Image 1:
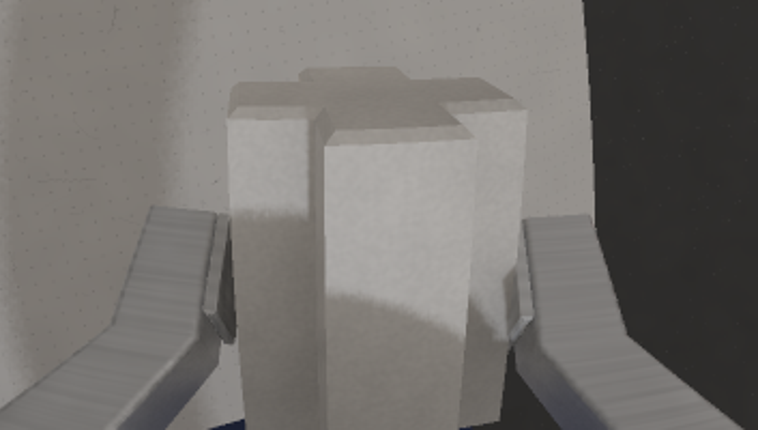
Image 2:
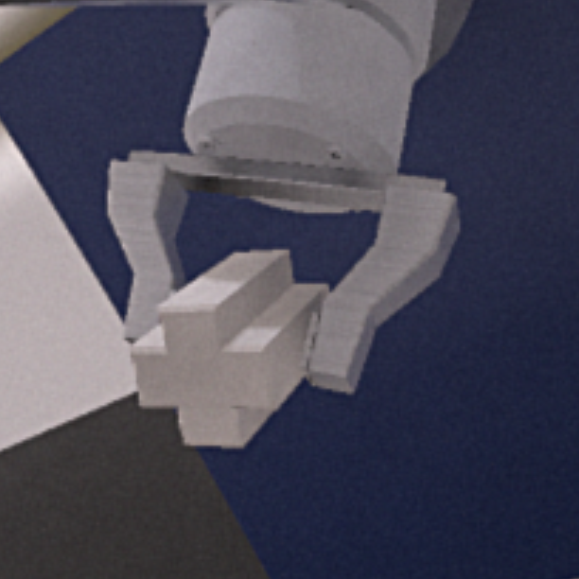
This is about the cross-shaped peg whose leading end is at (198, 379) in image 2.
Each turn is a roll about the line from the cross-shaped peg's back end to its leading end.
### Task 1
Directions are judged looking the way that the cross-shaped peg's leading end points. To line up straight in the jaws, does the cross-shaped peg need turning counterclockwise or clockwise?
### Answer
counterclockwise
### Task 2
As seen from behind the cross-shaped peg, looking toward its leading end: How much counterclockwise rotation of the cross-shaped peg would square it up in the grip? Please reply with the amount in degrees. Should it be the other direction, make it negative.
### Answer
+11
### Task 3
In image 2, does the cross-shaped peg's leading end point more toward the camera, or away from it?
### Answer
toward
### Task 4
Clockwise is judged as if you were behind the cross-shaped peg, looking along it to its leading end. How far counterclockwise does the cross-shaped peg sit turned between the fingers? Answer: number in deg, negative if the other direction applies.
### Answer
-11
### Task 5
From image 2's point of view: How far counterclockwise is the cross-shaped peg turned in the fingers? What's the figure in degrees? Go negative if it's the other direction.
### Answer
+11
